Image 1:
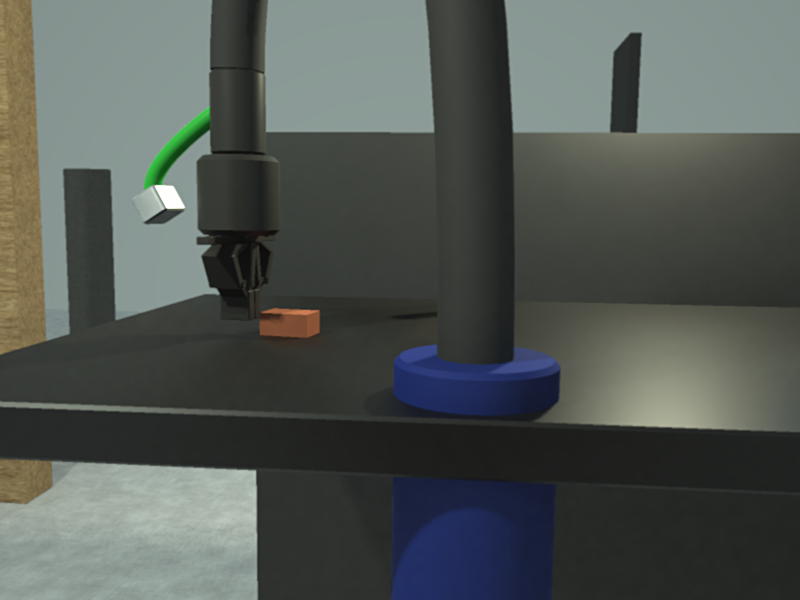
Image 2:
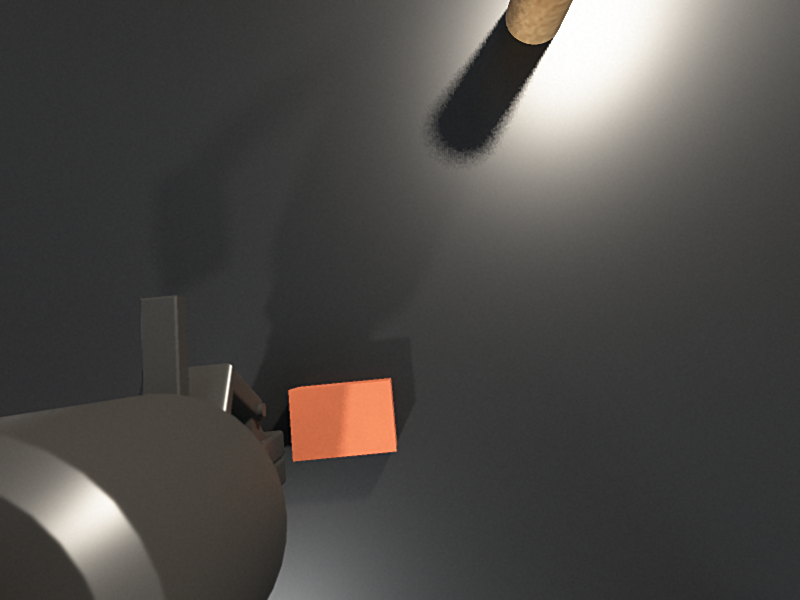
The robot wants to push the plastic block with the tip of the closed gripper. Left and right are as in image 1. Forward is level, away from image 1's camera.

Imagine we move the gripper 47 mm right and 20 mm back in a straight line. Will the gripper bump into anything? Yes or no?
Yes
